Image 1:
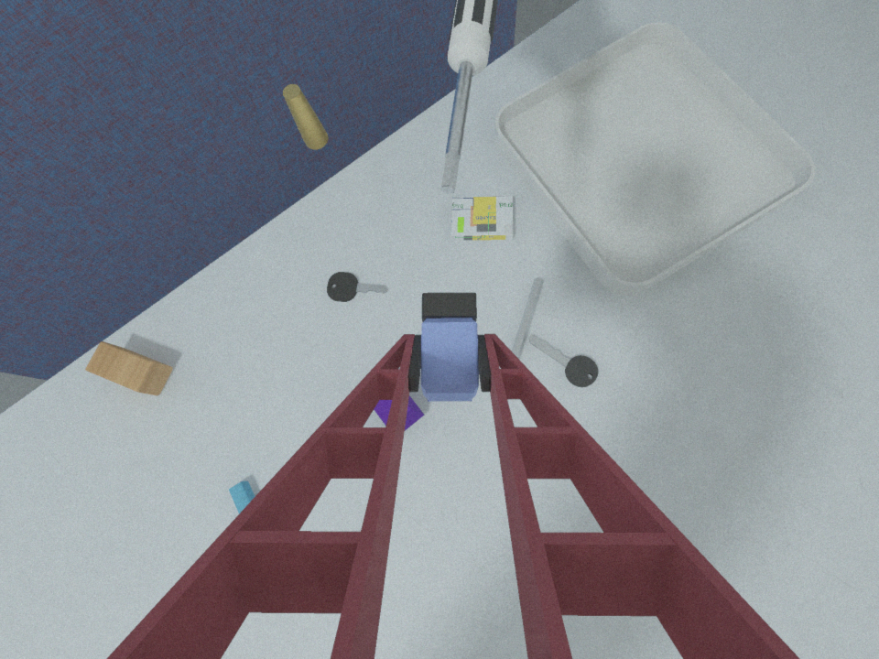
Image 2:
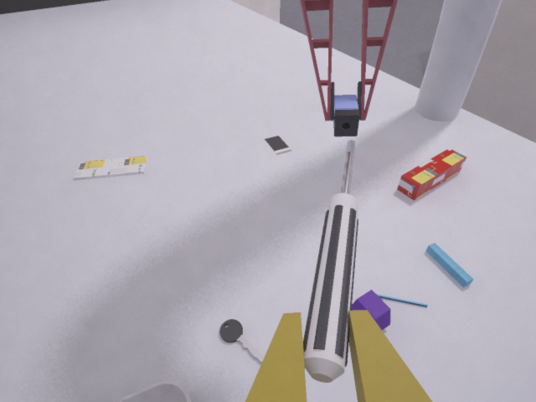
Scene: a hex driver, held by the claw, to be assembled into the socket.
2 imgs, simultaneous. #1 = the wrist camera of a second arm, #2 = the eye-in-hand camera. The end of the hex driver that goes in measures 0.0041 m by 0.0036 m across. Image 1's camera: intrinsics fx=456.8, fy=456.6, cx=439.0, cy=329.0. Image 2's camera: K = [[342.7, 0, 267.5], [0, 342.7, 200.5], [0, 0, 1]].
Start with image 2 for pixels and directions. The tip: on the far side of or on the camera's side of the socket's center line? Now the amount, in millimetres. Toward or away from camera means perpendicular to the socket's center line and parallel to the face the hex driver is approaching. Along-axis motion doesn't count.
Camera's side, 8.6 mm
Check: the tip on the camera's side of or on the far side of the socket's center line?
Camera's side
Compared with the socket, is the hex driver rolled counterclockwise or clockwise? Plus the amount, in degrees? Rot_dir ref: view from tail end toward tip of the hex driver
Hard to tell from this view: probably between 22° clockwise and 14° counterclockwise. A closer look or another angle would help.
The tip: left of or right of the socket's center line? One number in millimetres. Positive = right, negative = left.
1.6
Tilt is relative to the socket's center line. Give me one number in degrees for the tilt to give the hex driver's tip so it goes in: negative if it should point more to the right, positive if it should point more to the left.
+7°
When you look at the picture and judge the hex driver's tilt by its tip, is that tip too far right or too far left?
The tip is too far right.
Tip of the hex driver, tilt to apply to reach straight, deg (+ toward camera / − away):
3°
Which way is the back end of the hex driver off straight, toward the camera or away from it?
Toward the camera, by 3°.
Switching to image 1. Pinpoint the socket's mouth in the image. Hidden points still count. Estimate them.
(449, 303)
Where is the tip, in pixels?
(447, 190)
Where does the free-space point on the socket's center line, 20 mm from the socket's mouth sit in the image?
(448, 234)
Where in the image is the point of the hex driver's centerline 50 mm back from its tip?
(470, 39)
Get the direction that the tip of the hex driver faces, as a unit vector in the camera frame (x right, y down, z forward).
[-0.14, 0.95, -0.28]
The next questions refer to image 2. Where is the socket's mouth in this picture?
(346, 126)
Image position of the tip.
(351, 143)
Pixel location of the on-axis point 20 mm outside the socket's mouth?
(348, 148)
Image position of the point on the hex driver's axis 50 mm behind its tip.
(341, 216)
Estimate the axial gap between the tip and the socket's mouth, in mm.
27.5 mm
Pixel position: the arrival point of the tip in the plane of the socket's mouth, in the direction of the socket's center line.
(347, 112)
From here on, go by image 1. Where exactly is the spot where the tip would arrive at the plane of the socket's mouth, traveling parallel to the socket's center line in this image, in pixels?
(448, 289)
